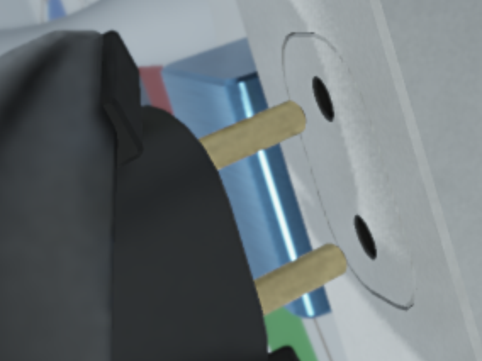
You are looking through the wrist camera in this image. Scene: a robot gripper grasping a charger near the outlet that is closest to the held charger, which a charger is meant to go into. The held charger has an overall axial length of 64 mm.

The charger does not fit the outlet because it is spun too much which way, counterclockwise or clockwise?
clockwise

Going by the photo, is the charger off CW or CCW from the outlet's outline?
It's off 2° CW.

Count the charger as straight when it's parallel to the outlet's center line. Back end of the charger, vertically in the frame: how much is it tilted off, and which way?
4°, down

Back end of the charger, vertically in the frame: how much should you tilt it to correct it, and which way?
4°, up

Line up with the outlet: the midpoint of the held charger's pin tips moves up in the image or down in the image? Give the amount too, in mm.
1 mm up

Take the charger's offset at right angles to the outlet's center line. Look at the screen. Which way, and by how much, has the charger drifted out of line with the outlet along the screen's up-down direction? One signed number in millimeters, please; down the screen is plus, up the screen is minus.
+1 mm

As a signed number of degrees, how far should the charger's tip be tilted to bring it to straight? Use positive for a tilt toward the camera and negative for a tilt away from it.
+17°

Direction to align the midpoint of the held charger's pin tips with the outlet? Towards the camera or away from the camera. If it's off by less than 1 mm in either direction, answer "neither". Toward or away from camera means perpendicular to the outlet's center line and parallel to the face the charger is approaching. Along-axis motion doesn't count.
Away

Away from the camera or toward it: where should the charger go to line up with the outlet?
Away from it
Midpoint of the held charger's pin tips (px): (317, 187)
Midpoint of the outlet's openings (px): (344, 168)
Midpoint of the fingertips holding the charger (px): (143, 249)
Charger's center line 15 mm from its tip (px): (221, 232)
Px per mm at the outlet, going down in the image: 7.8
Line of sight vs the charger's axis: 57°
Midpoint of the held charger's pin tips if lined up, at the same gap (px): (306, 182)
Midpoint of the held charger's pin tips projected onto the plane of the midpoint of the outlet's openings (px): (356, 173)
